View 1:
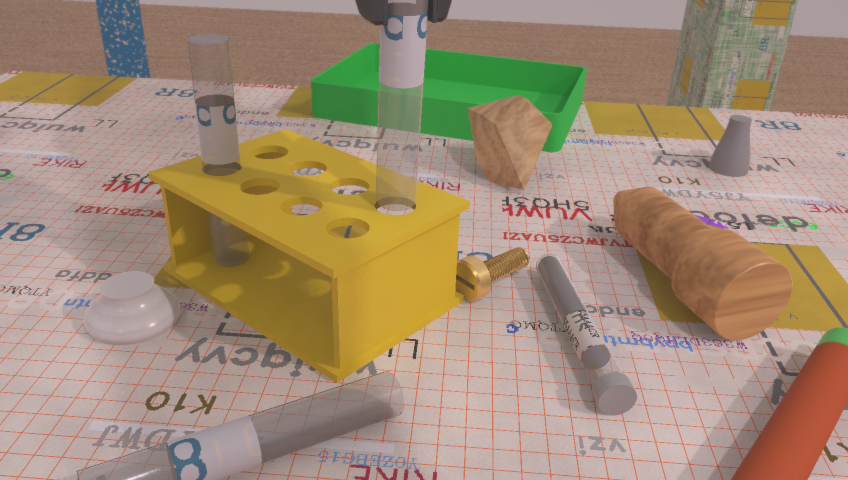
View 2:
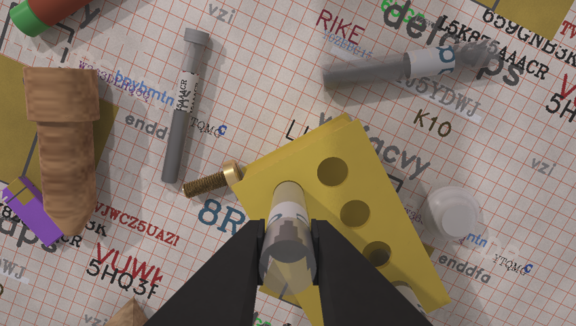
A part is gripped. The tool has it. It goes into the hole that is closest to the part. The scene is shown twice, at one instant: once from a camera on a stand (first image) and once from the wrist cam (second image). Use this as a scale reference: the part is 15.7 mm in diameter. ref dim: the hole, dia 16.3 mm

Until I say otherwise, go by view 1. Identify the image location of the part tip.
(395, 201)

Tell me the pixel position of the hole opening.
(395, 205)

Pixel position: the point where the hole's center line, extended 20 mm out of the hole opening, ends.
(396, 158)

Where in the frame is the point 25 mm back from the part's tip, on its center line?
(398, 143)

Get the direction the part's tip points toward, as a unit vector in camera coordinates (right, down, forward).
[-0.06, 0.84, 0.54]

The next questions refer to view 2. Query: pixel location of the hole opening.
(288, 195)

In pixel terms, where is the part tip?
(288, 196)

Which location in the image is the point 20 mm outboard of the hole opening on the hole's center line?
(288, 207)

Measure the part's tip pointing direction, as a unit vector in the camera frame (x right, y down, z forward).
[0.00, -0.11, 0.99]

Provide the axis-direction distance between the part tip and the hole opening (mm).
2

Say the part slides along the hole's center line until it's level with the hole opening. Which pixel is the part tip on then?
(288, 195)

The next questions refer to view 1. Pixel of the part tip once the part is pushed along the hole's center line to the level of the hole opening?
(395, 205)

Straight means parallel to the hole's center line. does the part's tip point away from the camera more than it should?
yes
